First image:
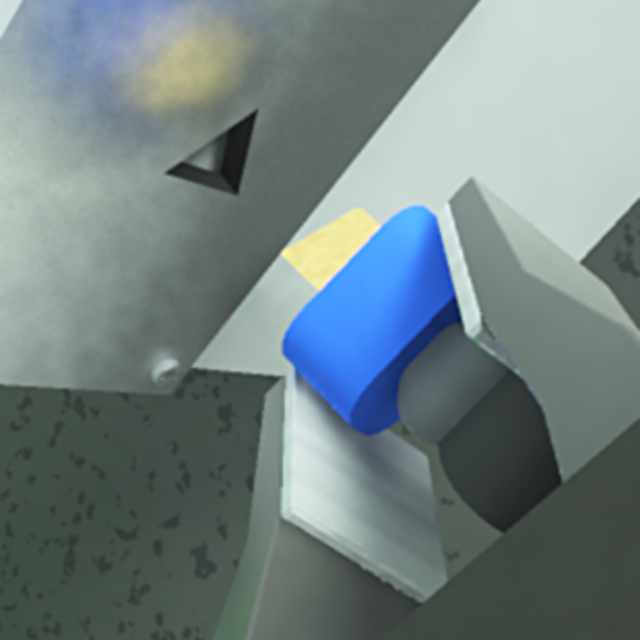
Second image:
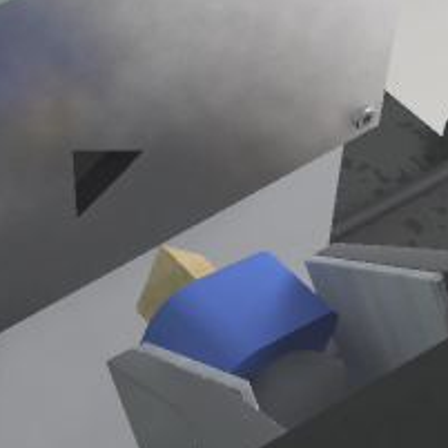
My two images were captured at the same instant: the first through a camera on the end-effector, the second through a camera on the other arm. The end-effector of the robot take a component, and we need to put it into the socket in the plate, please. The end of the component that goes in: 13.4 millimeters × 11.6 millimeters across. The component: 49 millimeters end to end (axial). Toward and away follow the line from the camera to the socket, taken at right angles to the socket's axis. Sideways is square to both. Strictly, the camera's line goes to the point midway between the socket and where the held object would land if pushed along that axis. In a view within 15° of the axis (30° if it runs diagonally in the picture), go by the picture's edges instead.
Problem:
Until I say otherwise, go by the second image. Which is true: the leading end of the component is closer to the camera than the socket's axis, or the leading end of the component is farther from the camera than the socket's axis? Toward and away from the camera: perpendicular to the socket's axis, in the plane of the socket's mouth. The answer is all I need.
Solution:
Farther
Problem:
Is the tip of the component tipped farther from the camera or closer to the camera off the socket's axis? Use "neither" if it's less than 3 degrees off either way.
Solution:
Closer
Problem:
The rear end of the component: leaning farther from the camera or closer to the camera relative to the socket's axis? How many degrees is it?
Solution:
6 degrees farther
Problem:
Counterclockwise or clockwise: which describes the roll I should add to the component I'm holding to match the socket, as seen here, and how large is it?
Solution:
Counterclockwise, 18°.
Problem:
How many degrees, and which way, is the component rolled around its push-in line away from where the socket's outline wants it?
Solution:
18° clockwise.
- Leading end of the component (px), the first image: (317, 248)
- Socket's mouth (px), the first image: (220, 160)
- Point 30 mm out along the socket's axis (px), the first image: (345, 311)
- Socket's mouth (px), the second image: (98, 173)
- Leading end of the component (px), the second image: (165, 268)
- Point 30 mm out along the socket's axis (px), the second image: (219, 303)
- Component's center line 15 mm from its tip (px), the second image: (235, 339)
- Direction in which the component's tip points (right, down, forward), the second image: [-0.61, -0.54, 0.58]
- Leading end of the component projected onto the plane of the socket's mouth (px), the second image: (101, 198)
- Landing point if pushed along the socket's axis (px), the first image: (249, 167)
